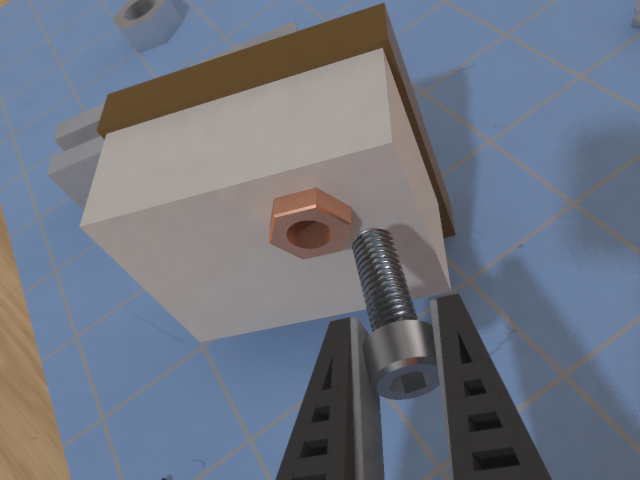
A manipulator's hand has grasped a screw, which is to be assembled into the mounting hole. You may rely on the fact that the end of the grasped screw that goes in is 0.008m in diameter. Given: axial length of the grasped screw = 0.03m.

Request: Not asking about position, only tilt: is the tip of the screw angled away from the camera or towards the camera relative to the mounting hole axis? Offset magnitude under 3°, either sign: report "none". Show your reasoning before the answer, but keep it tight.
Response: If it were straight, the screw would be seen about 52° from end-on
It's seen about 50° from end-on
Its back end leans 52 - 50 = 2° towards the camera, so its tip points away from the camera
Answer: none
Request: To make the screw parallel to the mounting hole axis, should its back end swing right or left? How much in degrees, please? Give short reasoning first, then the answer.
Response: Tip at [371, 240]
20 mm back along its center line: [396, 330]
If it were straight, that would be at [377, 335]
The difference has a component of 18.4 px right
At about 6.07 px/mm, that's 18.4 / 6.07 = 3.0 mm
Its back end leans asin(3.0 / 20) = 9° that way, so its tip points left
Answer: left, 9°
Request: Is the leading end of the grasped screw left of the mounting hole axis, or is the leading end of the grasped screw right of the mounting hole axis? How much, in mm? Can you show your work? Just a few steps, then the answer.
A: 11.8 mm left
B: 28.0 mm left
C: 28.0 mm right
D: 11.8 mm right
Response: Tip at [371, 240], mounting hole at [309, 234]
Gap along the axis ≈ 4.8 mm
Pushed straight in, it lands at [370, 220]
Its miss has a component of 61.7 px right
Scale that way ≈ 5.22 px/mm
Offset = 61.7 / 5.22 = 11.8 mm
Answer: D
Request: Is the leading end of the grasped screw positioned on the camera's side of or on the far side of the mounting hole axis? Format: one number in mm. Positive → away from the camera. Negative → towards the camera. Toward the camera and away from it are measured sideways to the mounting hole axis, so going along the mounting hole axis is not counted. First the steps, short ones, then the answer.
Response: Tip at [371, 240], mounting hole at [309, 234]
Gap along the axis ≈ 4.8 mm
Pushed straight in, it lands at [370, 220]
Its miss has a component of 12.6 px towards the camera
Scale that way ≈ 3.31 px/mm
Offset = 12.6 / 3.31 = 3.8 mm
Answer: -3.8
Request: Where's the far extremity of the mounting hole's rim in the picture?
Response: [310, 248]
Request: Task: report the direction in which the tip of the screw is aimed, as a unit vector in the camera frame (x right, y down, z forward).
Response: [-0.15, -0.74, 0.65]
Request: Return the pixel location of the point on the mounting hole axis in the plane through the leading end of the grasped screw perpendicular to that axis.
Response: [308, 254]
